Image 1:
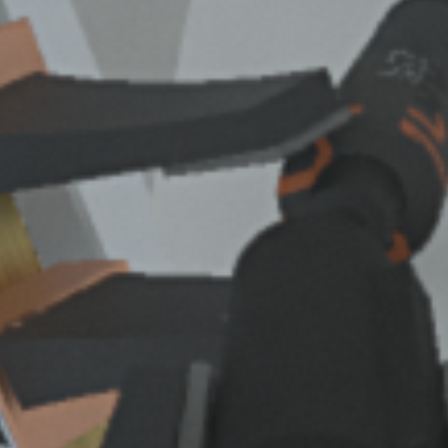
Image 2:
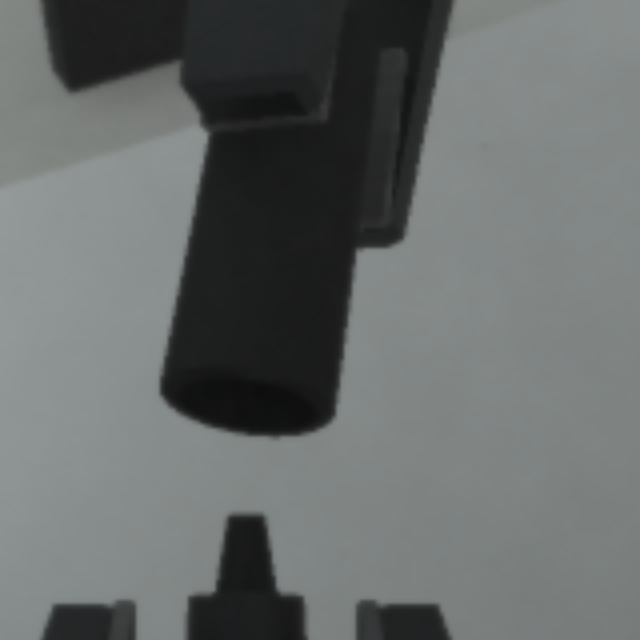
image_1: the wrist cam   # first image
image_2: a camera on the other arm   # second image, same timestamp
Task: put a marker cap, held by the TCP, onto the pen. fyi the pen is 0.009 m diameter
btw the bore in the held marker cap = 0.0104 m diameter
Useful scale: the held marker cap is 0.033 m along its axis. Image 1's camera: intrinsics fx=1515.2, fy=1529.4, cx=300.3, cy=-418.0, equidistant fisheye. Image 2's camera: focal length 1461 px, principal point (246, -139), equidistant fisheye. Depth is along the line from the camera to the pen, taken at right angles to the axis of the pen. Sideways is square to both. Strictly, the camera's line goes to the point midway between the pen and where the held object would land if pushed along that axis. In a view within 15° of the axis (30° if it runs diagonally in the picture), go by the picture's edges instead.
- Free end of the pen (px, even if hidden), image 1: (331, 252)
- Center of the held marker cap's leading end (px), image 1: (313, 286)
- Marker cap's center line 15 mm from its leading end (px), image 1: (312, 379)
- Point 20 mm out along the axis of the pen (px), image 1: (284, 343)
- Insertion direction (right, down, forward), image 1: [0.18, 0.09, 0.98]
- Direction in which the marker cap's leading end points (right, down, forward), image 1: [0.01, 0.00, 1.00]
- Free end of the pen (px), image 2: (246, 516)
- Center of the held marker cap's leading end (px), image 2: (246, 406)
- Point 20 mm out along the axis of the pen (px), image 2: (246, 257)
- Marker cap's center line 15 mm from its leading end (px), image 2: (275, 229)
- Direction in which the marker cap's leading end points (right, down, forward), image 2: [-0.15, 0.73, -0.67]
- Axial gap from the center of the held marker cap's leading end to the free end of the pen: 8.3 mm
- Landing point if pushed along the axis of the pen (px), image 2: (246, 516)
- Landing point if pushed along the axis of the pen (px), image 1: (331, 252)

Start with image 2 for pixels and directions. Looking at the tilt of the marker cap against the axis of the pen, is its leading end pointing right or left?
Left

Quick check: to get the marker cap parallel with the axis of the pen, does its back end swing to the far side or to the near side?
Near side

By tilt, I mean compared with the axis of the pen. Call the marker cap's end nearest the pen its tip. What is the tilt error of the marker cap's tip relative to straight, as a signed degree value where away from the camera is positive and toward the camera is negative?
-7°

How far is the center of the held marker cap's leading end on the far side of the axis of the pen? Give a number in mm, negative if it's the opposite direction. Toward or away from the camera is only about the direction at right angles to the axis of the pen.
0.0
